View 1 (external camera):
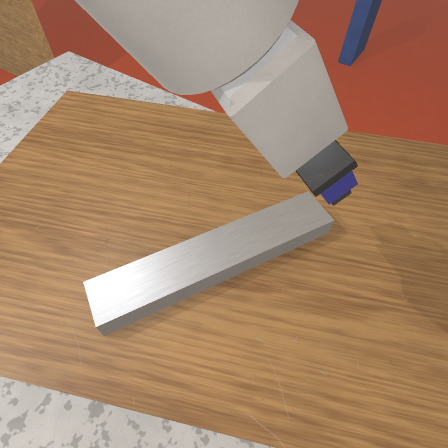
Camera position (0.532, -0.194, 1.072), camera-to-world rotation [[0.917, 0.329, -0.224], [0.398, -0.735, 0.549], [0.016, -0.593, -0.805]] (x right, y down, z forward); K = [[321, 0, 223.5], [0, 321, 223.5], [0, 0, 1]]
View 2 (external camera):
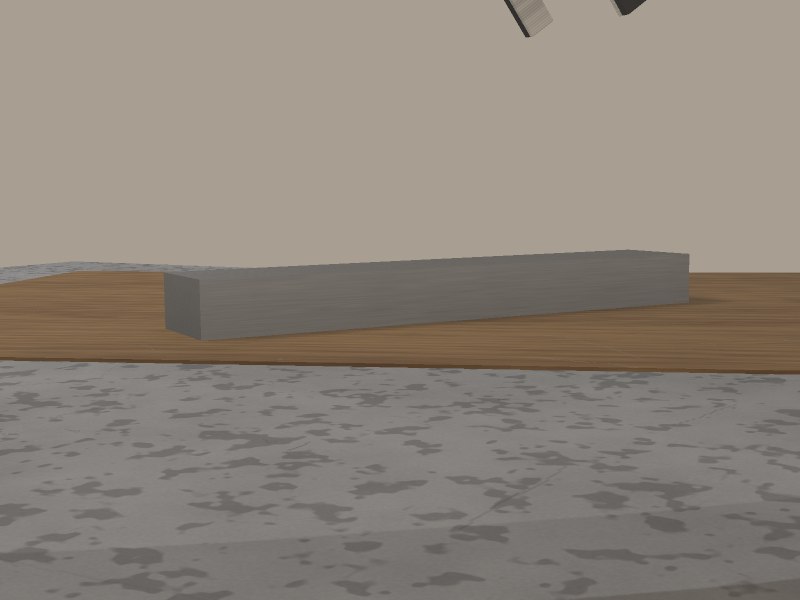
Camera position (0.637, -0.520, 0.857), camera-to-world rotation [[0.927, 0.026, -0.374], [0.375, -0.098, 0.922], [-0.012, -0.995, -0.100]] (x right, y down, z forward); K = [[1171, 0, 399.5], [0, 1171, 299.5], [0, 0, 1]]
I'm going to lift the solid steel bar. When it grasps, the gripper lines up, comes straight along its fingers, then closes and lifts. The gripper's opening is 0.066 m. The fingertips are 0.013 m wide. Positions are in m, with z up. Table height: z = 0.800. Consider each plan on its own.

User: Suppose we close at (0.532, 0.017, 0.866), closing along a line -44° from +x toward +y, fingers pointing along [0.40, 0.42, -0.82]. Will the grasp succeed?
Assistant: No.

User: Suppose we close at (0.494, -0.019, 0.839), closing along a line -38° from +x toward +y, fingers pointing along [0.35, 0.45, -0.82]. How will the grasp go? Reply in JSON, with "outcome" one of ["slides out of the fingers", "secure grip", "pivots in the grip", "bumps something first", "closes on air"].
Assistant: {"outcome": "closes on air"}
